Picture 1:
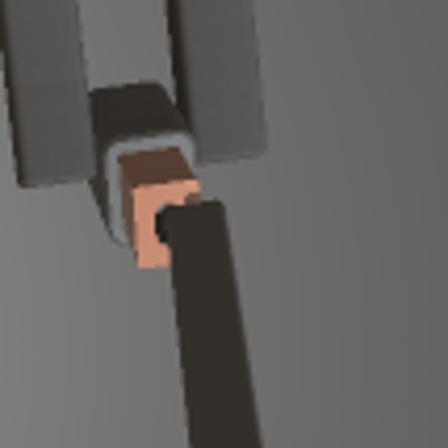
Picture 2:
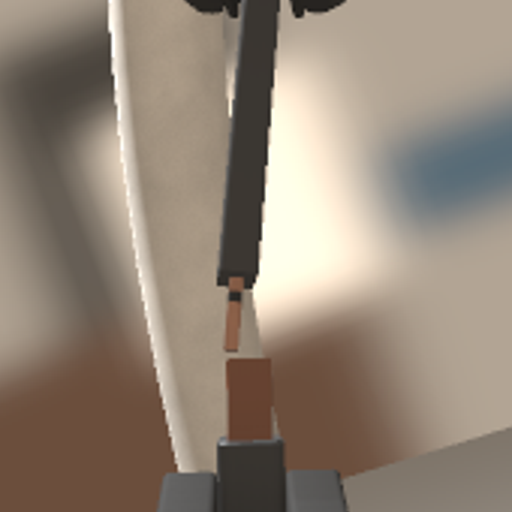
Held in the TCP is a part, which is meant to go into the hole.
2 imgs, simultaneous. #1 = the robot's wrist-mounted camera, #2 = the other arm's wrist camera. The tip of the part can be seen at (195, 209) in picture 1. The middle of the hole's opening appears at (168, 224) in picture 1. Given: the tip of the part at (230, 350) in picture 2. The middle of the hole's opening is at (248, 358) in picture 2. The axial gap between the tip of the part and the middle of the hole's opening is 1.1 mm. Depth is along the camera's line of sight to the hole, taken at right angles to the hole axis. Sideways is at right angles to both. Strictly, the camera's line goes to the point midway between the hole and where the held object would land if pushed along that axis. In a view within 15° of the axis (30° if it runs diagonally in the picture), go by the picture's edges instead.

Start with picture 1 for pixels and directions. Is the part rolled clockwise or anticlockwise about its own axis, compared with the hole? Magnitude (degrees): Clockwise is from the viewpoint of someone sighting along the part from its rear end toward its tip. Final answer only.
Anticlockwise, 4 deg
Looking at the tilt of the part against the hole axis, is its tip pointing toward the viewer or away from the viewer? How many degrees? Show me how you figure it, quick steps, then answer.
If it were straight, the part would be seen about 20° from end-on
It's seen about 25° from end-on
Its rear end leans 25 - 20 = 5° away from the viewer, so its tip points toward the viewer
Answer: Toward, 5 deg
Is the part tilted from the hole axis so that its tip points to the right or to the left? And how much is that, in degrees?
Right, 8 deg
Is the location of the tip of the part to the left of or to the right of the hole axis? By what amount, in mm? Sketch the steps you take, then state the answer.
Tip at (195, 209), hole at (168, 224)
Gap along the axis ≈ 1.1 mm
Pushed straight in, it lands at (193, 205)
Its miss has a component of 30.8 px to the right
Scale that way ≈ 11.42 px/mm
Offset = 30.8 / 11.42 = 2.7 mm
Answer: Right, 2.7 mm
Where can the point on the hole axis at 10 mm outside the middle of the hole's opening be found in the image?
(185, 260)
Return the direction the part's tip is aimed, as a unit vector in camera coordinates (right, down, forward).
[0.04, -0.62, 0.78]
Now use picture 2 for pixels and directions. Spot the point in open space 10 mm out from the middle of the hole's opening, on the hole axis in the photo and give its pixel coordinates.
(246, 284)
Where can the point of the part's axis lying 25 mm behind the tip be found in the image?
(245, 171)
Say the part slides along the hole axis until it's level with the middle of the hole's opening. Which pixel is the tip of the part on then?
(230, 359)
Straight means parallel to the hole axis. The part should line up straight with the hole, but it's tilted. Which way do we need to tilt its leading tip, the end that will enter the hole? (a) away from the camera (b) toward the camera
a
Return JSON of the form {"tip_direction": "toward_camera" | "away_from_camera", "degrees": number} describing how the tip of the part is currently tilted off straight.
{"tip_direction": "toward_camera", "degrees": 7}
